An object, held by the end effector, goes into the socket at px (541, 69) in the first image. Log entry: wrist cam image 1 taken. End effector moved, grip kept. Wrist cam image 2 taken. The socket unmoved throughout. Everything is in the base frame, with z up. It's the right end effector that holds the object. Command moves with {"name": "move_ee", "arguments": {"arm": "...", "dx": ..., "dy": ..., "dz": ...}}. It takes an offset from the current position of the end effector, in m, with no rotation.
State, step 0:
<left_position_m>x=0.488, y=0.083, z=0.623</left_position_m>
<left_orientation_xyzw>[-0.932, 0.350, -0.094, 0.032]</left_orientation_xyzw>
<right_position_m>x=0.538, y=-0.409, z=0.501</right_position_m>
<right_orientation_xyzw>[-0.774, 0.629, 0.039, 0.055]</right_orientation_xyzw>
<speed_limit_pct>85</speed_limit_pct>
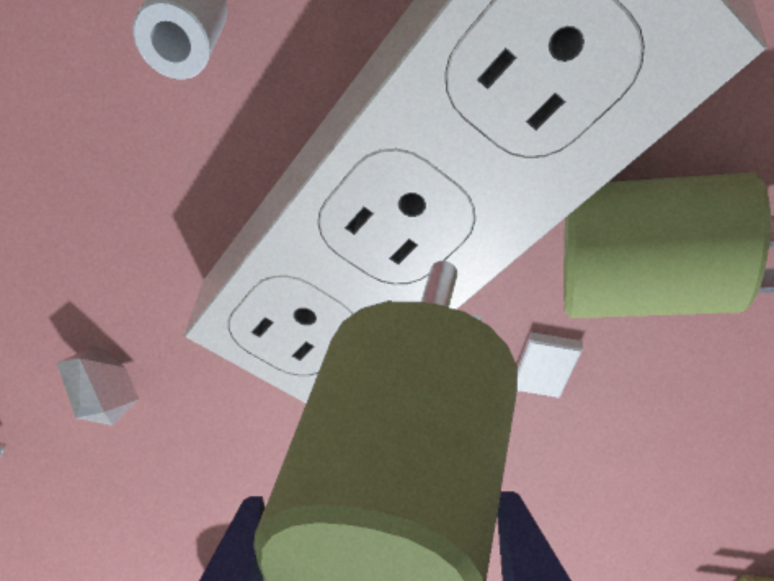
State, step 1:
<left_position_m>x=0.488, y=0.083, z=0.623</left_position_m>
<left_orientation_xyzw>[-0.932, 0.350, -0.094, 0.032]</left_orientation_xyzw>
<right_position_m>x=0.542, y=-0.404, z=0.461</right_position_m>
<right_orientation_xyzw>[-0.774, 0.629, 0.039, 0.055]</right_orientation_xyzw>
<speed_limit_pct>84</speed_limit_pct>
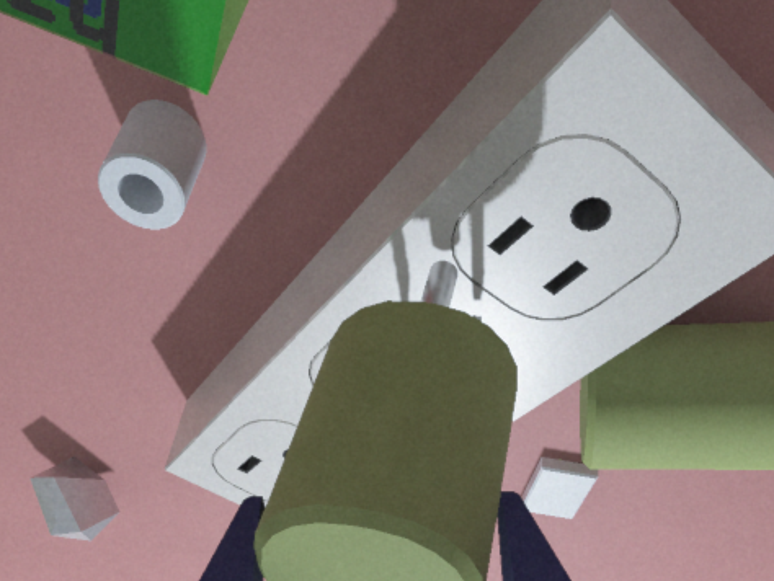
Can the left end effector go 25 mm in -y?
{"name": "move_ee", "arguments": {"arm": "left", "dx": 0.000, "dy": -0.025, "dz": 0.000}}
